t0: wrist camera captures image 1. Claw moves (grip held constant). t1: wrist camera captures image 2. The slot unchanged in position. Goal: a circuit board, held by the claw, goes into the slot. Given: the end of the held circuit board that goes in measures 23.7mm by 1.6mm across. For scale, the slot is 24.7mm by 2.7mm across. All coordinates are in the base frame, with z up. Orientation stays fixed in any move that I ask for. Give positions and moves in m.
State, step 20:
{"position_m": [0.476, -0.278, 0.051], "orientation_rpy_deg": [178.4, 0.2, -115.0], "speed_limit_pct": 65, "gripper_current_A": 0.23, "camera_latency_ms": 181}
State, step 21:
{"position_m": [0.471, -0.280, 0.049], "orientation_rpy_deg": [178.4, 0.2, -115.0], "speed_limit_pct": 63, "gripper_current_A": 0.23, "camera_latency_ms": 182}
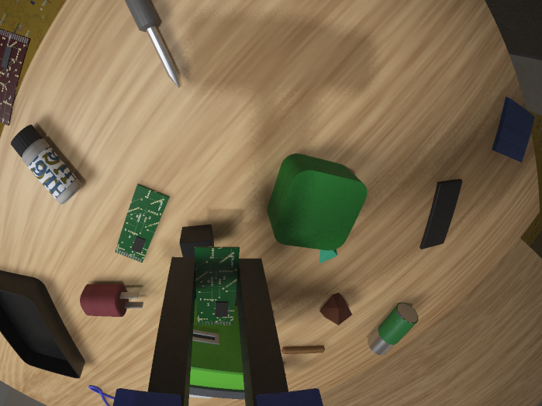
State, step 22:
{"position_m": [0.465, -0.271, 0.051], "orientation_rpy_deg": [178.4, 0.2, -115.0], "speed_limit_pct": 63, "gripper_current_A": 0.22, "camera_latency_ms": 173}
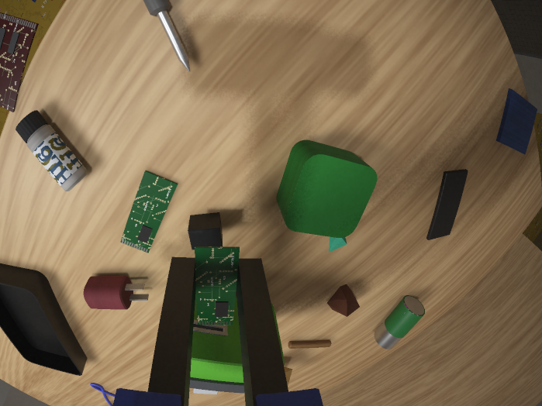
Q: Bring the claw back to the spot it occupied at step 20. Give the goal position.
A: [0.476, -0.278, 0.051]
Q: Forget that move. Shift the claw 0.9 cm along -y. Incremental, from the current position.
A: [0.000, -0.009, 0.000]
